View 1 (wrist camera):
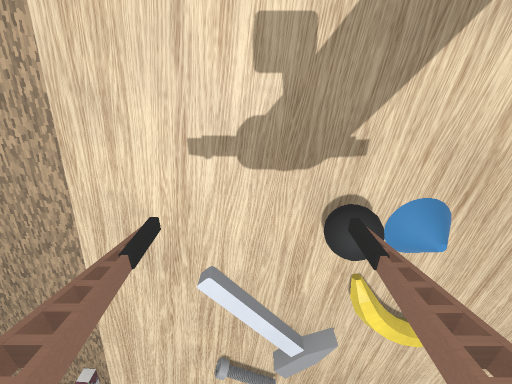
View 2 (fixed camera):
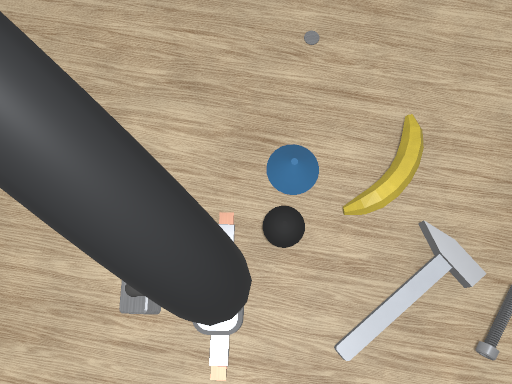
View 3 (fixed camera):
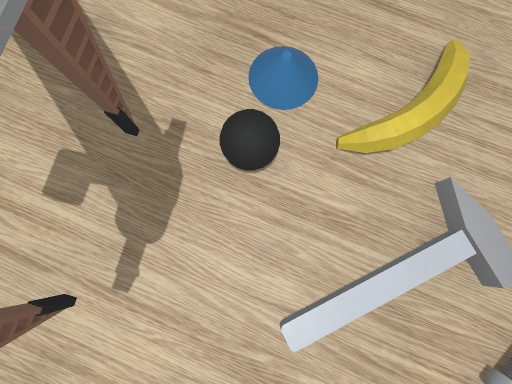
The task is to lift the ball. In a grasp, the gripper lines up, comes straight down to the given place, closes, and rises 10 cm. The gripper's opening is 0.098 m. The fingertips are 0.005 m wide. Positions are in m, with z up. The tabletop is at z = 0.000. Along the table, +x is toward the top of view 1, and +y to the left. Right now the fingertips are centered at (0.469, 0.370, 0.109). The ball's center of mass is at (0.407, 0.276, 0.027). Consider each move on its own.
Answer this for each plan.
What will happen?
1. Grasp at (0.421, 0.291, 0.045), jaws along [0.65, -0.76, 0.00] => It slips out as the fingers close.
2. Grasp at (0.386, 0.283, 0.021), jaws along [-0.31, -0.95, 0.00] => It slips out as the fingers close.
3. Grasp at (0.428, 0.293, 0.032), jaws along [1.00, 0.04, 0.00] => A finger catches its edge, and pushes it aside.
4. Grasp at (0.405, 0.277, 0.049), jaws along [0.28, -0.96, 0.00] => It slips out of the fingers as they lift.
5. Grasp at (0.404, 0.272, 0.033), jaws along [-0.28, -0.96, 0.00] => It's held firmly, and lifts cleanly.
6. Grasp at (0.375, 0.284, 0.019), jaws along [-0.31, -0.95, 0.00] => The fingers miss it, and close on air.
